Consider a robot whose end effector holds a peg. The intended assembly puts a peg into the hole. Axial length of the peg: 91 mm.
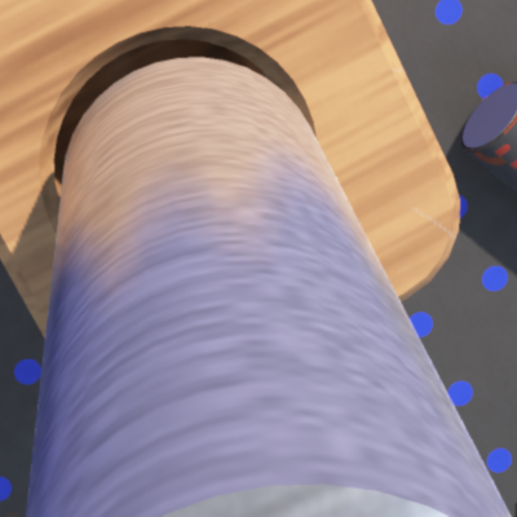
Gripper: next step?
Swing the peg's tail end 7° to the right and 2° toward the top of the picture, pivoting on its leading end. Then guide it straight in.
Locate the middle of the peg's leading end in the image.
x=192, y=184
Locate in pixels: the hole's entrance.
x=180, y=165
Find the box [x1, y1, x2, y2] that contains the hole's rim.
[55, 42, 302, 284]
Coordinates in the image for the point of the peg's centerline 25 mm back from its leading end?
x=207, y=265
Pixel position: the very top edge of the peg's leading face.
x=194, y=57
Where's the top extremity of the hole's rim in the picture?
x=181, y=42
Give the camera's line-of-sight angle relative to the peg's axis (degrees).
18
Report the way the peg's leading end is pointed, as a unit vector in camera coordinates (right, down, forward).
[0.00, -0.22, 0.98]
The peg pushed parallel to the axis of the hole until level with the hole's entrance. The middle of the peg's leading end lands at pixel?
x=180, y=165
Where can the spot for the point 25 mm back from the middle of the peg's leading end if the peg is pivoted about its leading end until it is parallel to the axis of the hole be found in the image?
x=238, y=254
